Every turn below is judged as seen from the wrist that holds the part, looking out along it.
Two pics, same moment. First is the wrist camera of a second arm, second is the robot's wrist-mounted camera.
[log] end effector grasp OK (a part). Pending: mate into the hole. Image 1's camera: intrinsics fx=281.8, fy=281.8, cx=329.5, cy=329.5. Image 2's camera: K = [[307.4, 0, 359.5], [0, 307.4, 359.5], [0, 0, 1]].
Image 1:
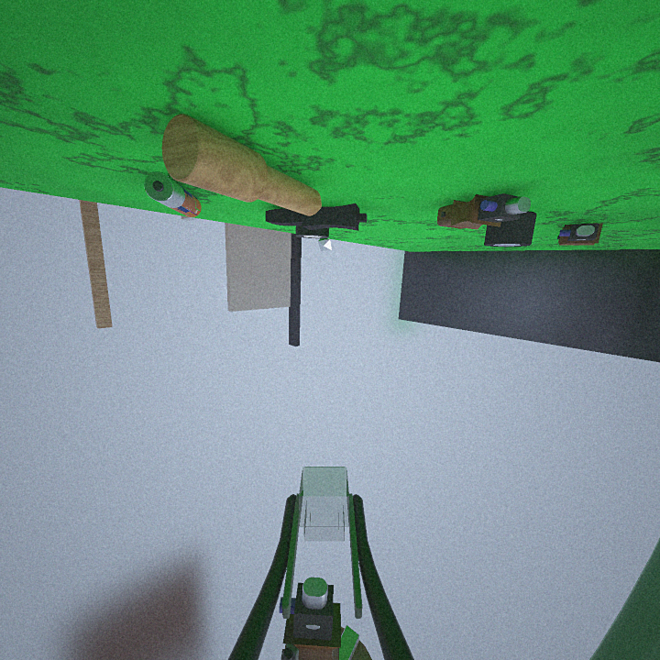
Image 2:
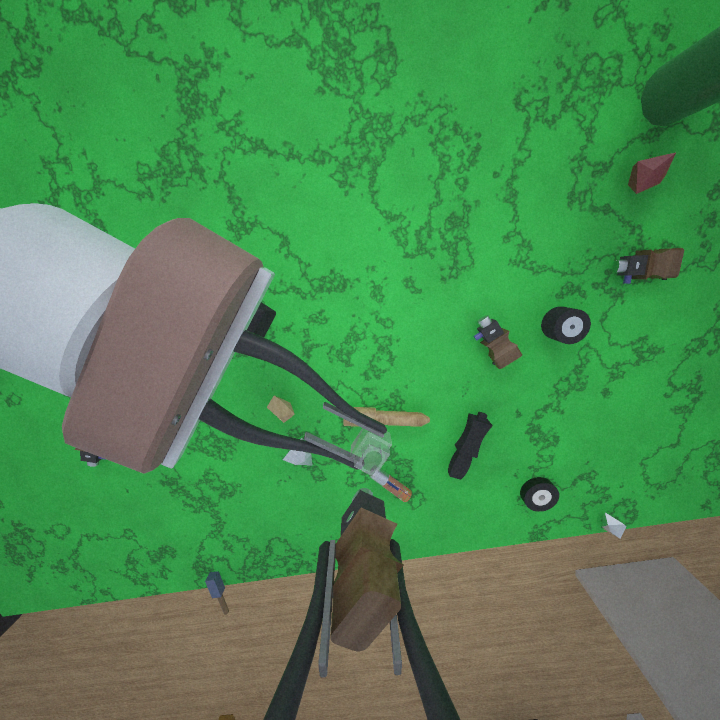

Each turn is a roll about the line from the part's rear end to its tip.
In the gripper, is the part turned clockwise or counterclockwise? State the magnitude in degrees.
Clockwise, 31.0°
